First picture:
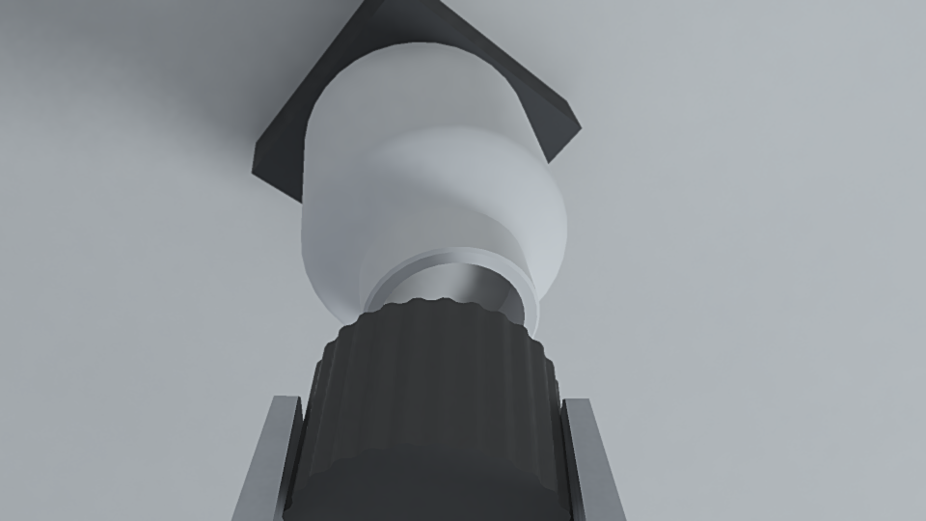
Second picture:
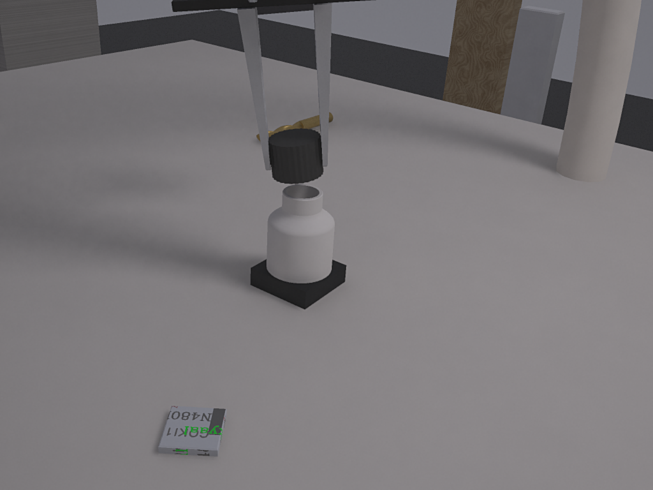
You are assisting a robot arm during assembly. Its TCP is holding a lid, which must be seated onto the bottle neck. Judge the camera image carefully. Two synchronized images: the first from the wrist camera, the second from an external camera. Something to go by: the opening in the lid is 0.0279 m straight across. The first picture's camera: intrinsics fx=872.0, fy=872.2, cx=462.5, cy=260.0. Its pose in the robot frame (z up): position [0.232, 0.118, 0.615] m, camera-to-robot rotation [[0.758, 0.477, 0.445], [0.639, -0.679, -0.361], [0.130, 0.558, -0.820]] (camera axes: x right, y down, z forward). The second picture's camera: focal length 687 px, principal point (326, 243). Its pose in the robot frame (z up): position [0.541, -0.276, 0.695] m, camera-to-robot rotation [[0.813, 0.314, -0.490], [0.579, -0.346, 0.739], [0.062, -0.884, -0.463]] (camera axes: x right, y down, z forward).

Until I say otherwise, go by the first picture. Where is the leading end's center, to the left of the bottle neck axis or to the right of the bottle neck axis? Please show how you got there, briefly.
Leading end at (435, 394), bottle neck at (452, 324)
Gap along the axis ≈ 13.4 mm
Pushed straight on, it lands at (426, 333)
Its miss has a component of 26.7 px to the left
Scale that way ≈ 6.67 px/mm
Offset = 26.7 / 6.67 = 4.0 mm
Final answer: Left
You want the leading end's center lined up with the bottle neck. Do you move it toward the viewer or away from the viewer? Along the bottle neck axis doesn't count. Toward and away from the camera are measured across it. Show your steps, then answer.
The first picture: leading end at (435, 394), bottle neck at (452, 324)
The second picture: leading end at (298, 173), bottle neck at (302, 191)
Let g be the gap along the axis, d the offset away from the first picture's camera, and s the offset to the right in the first picture
s ≈ -4.0 mm
In the first picture it looks 9.1 mm out along the axis: 0.63 g + 0.78 d + 0.02 s = 9.1
In the second picture it looks 11.6 mm out along the axis: 0.92 g - 0.39 d + 0.07 s = 11.6
Solving: g = 13.3 mm, d = 1.0 mm
Final answer: Toward
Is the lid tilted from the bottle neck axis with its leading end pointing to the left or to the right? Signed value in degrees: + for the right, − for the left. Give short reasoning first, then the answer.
Leading end at (435, 394)
20 mm back along its center line: (429, 511)
If it were straight, that would be at (453, 509)
The difference has a component of 23.8 px to the left
At about 8.43 px/mm, that's 23.8 / 8.43 = 2.8 mm
Its tail end leans asin(2.8 / 20) = 8° that way, so its leading end points to the right
Final answer: +8
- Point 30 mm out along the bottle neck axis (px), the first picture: (481, 476)
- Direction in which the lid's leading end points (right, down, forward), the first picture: [0.01, -0.57, 0.82]
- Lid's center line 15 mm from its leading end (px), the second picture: (295, 152)
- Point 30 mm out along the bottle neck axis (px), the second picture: (305, 148)
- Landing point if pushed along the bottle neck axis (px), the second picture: (297, 192)
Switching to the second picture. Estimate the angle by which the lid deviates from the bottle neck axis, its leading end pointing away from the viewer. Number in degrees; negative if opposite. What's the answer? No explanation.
+1
